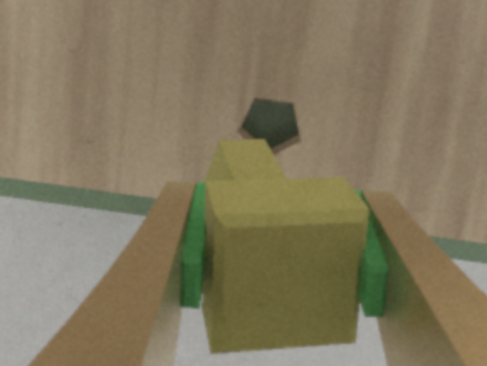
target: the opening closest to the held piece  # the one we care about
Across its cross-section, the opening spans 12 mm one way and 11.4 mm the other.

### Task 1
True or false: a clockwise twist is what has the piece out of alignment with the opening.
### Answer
False
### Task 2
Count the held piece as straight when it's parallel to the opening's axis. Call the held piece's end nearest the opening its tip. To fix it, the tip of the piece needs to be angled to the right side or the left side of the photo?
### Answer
It needs to be angled to the right side.
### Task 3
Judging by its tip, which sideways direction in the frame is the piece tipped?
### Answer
Left
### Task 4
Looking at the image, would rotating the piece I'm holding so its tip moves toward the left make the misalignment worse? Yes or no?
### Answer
Yes
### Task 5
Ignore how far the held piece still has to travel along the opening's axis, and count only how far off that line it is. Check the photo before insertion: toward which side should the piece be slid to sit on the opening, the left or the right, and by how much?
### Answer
The right, 3.5 mm
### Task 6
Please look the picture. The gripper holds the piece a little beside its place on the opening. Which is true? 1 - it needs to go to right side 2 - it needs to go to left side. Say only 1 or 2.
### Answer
1
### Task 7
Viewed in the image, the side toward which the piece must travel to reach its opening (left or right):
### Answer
Right
